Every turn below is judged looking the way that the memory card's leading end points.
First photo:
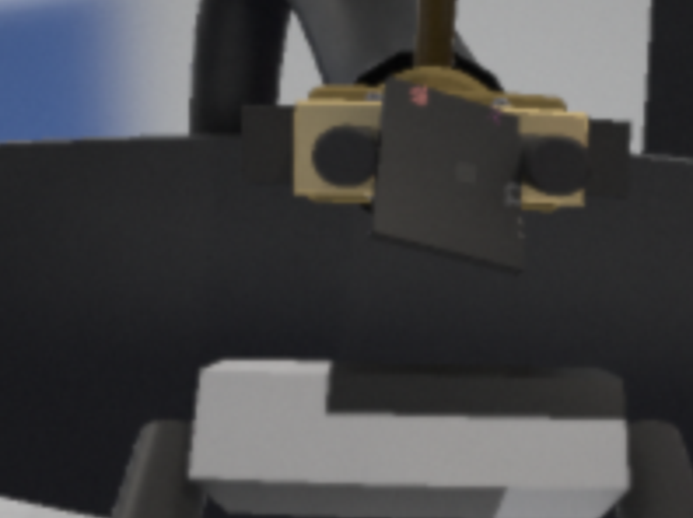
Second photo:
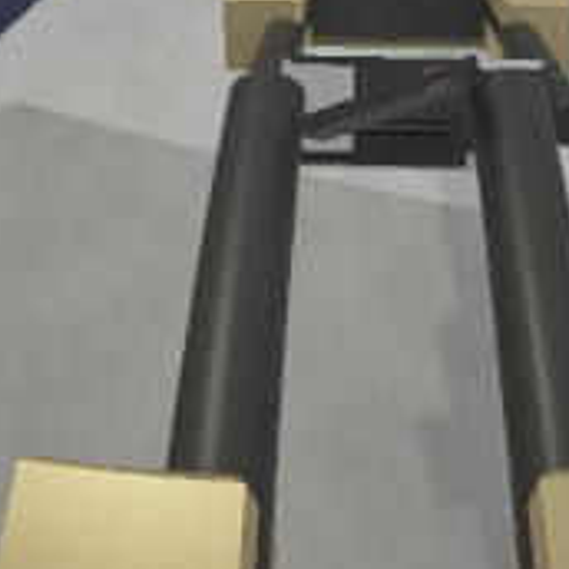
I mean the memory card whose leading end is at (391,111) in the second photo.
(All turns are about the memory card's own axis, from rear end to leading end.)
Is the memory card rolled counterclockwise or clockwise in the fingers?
Counterclockwise
